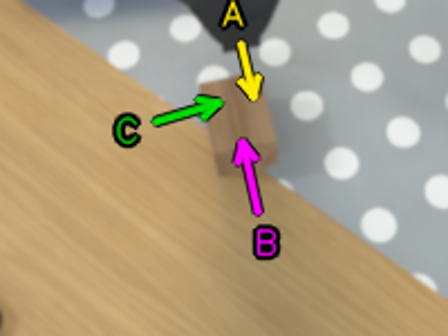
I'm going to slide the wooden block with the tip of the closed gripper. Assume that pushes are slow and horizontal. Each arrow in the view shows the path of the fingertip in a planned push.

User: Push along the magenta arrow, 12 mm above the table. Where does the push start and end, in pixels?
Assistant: From (258, 211) to (242, 142)

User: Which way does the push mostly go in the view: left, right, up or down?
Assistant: up

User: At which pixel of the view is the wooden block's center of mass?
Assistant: (239, 124)

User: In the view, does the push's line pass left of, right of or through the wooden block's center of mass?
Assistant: Through it

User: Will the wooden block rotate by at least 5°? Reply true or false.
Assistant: false
